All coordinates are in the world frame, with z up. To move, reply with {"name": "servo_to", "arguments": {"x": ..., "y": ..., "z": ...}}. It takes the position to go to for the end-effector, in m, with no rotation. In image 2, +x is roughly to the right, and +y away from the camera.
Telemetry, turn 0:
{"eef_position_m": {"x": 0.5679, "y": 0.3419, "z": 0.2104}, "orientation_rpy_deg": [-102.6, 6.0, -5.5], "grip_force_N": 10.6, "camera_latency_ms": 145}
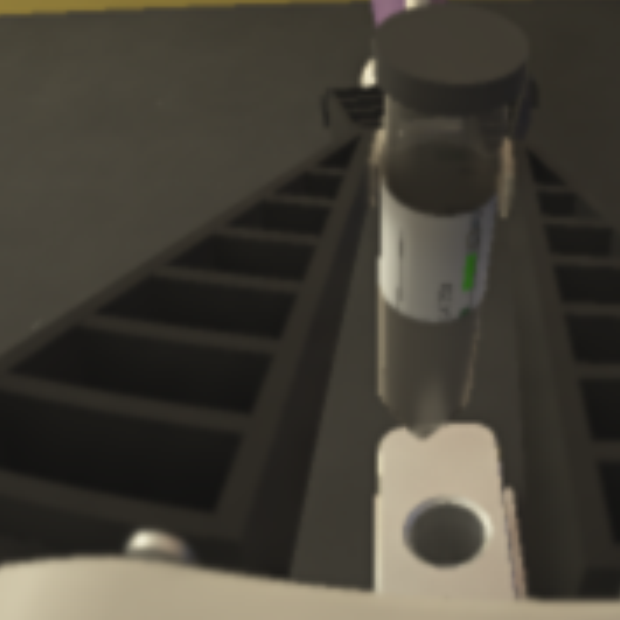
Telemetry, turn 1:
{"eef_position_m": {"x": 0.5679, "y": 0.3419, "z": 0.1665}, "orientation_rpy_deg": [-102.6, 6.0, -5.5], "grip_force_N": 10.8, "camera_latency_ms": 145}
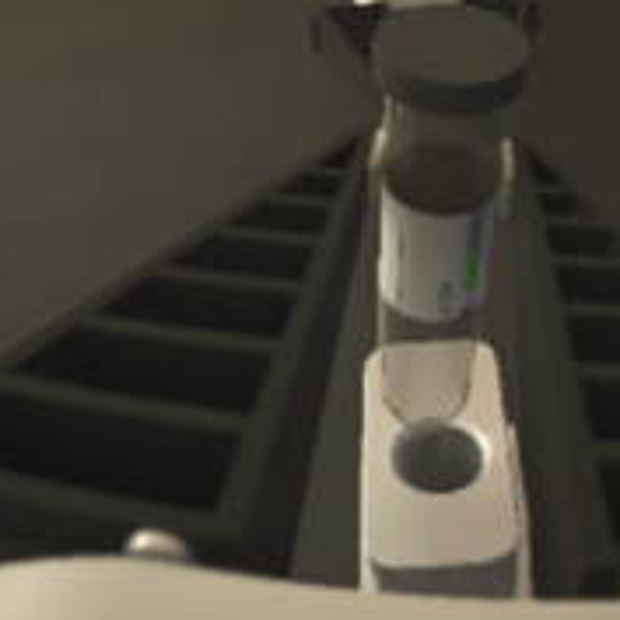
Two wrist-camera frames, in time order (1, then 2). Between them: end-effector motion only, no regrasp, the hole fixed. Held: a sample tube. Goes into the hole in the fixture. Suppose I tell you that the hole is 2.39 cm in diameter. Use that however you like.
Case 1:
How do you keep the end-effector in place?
{"name": "servo_to", "arguments": {"x": 0.5679, "y": 0.3419, "z": 0.1665}}
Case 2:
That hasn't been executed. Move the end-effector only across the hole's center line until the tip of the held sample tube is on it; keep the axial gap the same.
{"name": "servo_to", "arguments": {"x": 0.5724, "y": 0.3432, "z": 0.1665}}
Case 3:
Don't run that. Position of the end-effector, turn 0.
{"x": 0.5679, "y": 0.3419, "z": 0.2104}
